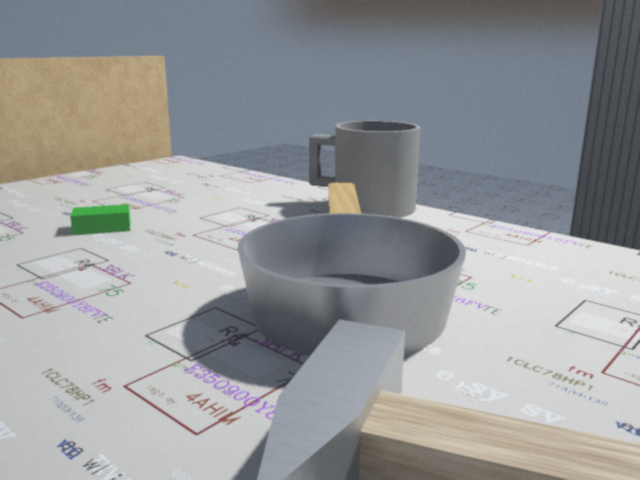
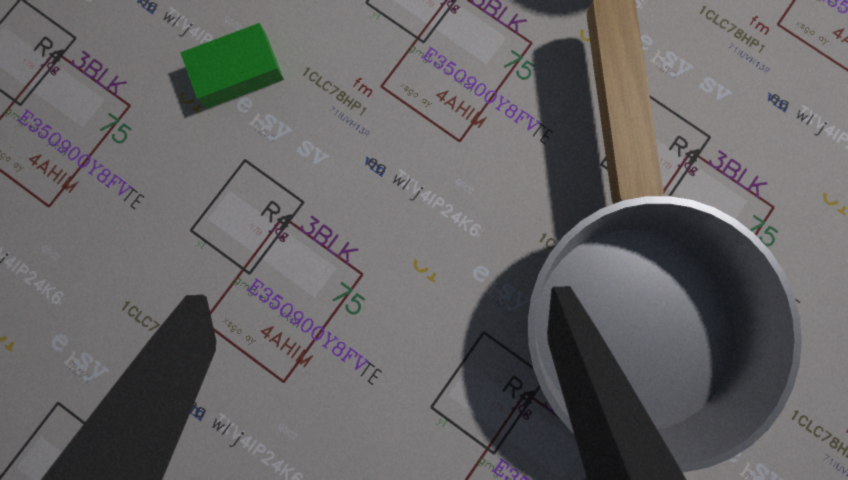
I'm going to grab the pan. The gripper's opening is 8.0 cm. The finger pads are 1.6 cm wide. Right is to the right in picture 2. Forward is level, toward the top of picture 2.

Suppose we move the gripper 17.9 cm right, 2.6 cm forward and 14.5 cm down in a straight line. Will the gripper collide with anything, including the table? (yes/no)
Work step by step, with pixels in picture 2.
Path of the gripper's tip: [380, 315] to [776, 258]
Height above the table: 19.7 cm to 5.2 cm
Nothing is in the way.
Answer: no
